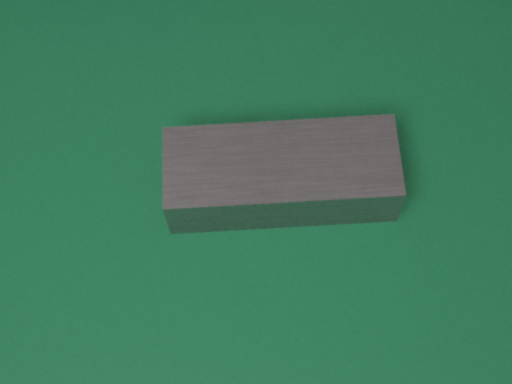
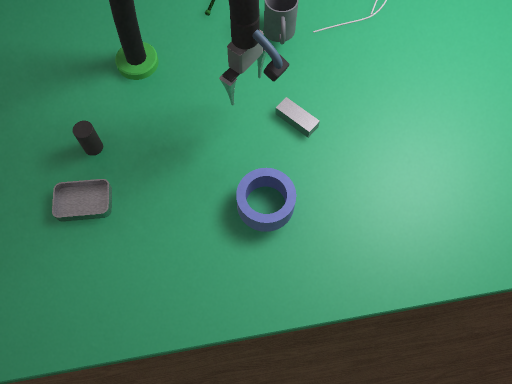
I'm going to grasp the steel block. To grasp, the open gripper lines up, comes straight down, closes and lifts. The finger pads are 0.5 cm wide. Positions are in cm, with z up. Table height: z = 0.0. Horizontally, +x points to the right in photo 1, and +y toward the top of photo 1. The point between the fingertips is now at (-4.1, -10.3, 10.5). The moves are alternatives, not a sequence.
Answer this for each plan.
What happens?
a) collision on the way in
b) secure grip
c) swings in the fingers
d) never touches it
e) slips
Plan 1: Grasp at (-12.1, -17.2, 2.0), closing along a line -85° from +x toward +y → b
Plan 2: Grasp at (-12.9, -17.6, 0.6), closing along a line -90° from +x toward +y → b
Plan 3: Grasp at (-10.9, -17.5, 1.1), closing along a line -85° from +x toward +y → b
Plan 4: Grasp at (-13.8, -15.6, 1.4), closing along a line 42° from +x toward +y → e
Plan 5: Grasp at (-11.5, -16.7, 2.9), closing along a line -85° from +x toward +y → d
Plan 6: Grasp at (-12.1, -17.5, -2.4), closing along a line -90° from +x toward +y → a
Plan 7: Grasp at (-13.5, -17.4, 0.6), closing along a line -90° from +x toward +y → b
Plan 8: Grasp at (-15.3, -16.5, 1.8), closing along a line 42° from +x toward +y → e
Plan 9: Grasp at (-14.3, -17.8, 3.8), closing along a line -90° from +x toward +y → d
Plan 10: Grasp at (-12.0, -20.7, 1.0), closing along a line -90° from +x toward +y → a
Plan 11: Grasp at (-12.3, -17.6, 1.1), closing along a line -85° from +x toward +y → b
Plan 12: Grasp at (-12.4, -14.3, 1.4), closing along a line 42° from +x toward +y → a
